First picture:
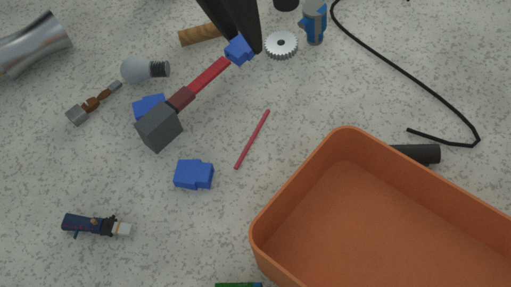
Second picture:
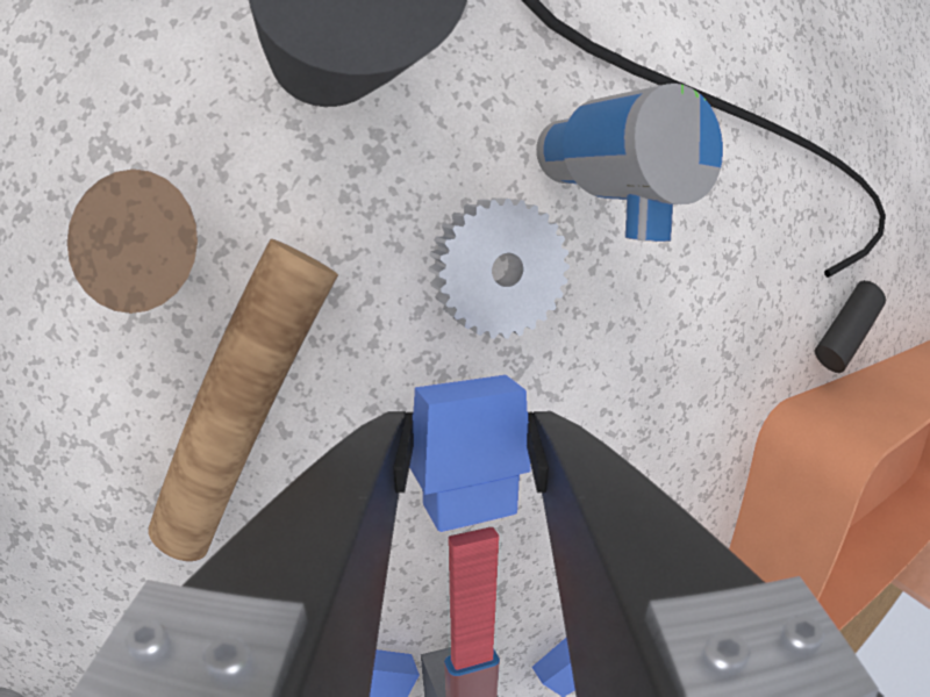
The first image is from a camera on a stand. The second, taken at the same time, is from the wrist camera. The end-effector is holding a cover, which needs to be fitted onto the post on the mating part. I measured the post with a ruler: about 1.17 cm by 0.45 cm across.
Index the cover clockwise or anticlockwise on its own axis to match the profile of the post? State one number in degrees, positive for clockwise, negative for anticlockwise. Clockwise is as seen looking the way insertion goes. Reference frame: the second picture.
1.5
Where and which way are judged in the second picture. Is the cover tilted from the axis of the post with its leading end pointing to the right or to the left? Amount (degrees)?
0.0°
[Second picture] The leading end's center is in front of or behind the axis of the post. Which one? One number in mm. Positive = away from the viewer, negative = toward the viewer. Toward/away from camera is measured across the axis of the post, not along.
2.9
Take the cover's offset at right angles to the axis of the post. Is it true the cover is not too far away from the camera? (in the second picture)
No
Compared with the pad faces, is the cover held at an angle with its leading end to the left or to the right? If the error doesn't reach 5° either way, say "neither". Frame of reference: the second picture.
neither
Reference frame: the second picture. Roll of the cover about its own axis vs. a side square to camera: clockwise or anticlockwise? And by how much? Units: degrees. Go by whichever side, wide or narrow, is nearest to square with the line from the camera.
anticlockwise, 21.9°
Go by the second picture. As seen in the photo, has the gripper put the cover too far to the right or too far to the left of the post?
It has put it too far to the left.
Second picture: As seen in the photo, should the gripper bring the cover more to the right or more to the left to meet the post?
It should bring it more to the right.
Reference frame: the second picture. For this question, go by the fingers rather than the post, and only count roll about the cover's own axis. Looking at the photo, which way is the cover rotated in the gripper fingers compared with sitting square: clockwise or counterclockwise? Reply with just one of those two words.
counterclockwise
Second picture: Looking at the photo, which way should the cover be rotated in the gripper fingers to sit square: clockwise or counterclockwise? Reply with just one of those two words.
clockwise
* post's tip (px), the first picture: [226, 59]
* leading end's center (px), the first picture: [231, 58]
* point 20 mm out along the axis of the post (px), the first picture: [241, 47]
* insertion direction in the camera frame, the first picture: [-0.68, 0.66, -0.32]
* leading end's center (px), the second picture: [469, 509]
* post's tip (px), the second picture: [473, 536]
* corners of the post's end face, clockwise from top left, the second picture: [447, 536], [492, 526], [500, 536], [453, 547]
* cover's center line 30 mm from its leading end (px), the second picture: [470, 393]
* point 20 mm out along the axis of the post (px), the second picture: [474, 465]
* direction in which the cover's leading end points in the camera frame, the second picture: [0.00, 0.95, 0.30]
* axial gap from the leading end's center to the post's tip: 6.0 mm
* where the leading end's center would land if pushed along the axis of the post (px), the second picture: [469, 529]
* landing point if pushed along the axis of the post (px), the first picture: [227, 61]
